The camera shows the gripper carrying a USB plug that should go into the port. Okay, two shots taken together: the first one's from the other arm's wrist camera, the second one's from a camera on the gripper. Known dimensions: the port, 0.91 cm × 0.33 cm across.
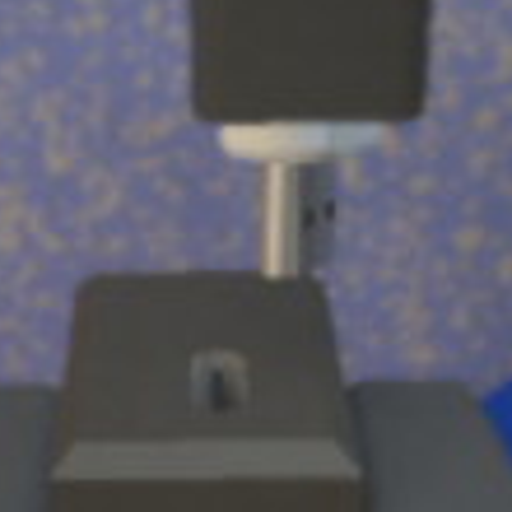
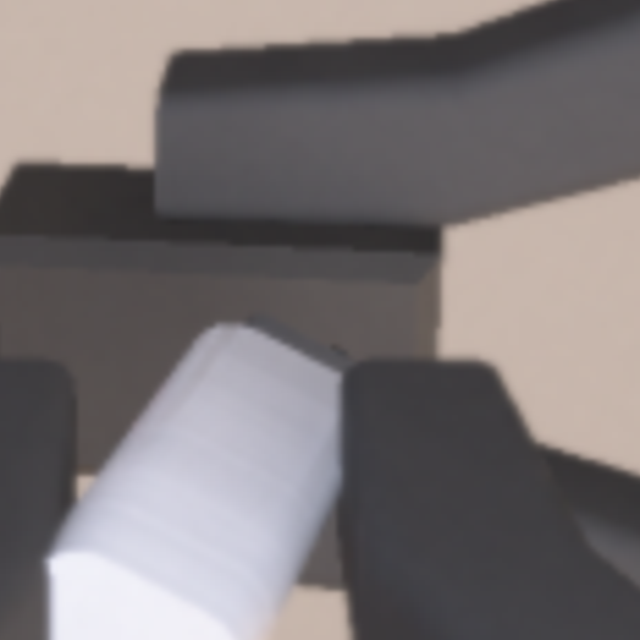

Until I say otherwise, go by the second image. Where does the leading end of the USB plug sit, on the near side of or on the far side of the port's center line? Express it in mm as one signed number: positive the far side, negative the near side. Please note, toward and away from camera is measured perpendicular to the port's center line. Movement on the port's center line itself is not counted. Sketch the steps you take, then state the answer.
The second image: tip at [303, 353], port at [284, 366]
The first image: tip at [297, 269], port at [218, 380]
Let g be the gap along the axis, d the offset away from the second image's camera, and s the offset to the right in the second image
s ≈ 1.1 mm
In the second image it looks -1.0 mm out along the axis: 0.43 g + 0.9 d - 0.01 s = -1.0
In the first image it looks 6.4 mm out along the axis: 0.92 g + 0.05 d - 0.39 s = 6.4
Solving: g = 7.7 mm, d = -4.8 mm
Final answer: -4.8
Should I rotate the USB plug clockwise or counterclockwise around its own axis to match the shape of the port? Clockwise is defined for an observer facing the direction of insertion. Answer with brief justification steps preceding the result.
Across its tip, its midline runs from [245, 322] to [362, 384]
Matched to the port, that would run from [239, 345] to [368, 360]
So it's rolled about 24° clockwise
Final answer: counterclockwise
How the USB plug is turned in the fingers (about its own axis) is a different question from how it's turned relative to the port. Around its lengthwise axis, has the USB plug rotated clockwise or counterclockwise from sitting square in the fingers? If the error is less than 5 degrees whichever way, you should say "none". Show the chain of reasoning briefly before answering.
Across its tip, its midline runs from [245, 322] to [362, 384]
Square in the fingers, that would run from [239, 346] to [368, 360]
So it's rolled about 24° clockwise
Final answer: clockwise
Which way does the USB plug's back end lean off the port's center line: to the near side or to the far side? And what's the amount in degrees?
0 degrees
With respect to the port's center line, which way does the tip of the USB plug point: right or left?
right
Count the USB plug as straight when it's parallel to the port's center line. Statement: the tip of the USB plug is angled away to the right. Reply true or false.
true
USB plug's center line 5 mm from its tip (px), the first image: [300, 184]
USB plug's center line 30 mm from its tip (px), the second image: [165, 580]
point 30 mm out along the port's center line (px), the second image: [239, 600]
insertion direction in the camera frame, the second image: [0.10, -0.35, 0.93]
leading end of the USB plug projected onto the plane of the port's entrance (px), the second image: [312, 304]
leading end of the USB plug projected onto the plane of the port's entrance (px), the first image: [296, 391]
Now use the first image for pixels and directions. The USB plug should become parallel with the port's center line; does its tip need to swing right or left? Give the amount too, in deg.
right, 1 degree
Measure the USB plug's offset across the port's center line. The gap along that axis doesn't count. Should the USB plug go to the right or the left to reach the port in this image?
The left
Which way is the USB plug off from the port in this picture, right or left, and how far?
Right, 4.7 mm
